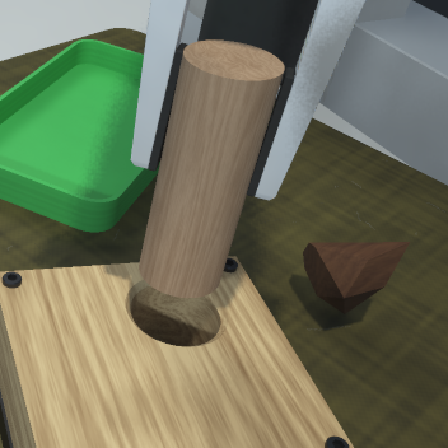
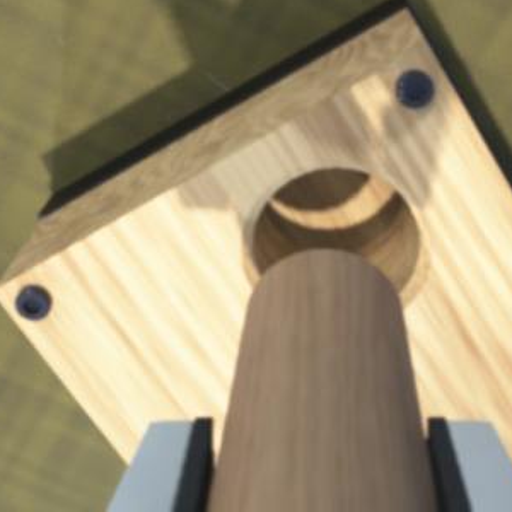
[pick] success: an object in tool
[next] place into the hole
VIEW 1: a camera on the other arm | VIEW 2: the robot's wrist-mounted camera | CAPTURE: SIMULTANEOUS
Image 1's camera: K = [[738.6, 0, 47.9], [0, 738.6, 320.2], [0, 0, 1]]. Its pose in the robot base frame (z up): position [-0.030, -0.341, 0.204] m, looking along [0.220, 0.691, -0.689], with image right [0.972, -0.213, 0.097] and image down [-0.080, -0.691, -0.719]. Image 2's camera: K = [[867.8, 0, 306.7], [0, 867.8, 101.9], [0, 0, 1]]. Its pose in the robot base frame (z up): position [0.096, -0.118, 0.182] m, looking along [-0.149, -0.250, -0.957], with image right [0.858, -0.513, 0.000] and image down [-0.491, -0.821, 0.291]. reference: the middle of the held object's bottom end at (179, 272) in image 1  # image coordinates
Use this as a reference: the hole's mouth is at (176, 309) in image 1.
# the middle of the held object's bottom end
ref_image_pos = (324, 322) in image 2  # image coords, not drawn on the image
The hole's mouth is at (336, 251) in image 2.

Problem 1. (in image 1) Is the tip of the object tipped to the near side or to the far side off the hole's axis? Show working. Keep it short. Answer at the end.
If it were straight, the object would be seen about 52° from end-on
It's seen about 54° from end-on
Its tail end leans 54 - 52 = 2° to the far side, so its tip points to the near side
Answer: Near side
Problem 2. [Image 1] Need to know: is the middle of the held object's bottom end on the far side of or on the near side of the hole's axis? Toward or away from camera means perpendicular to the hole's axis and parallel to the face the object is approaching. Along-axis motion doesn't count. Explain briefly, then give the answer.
Image 1: tip at (179, 272), hole at (176, 309)
Image 2: tip at (324, 322), hole at (336, 251)
Let g be the gap along the axis, d the offset away from image 1's camera, and s the offset to the right in image 1
s ≈ -2.5 mm
In image 1 it looks 11.3 mm out along the axis: 0.76 g + 0.65 d = 11.3
In image 2 it looks 11.0 mm out along the axis: 0.45 g - 0.89 d + 0.05 s = 11.0
Solving: g = 17.8 mm, d = -3.5 mm
Answer: Near side
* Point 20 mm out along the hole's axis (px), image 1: (190, 262)
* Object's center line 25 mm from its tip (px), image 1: (197, 202)
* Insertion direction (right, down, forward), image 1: [-0.10, 0.72, 0.69]
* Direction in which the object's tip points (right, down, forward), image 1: [-0.09, 0.75, 0.66]
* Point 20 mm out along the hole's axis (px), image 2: (340, 310)
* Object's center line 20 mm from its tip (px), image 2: (323, 396)
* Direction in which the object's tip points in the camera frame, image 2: [0.02, -0.25, 0.97]
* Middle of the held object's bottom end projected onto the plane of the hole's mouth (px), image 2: (322, 268)
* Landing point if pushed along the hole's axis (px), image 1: (167, 314)
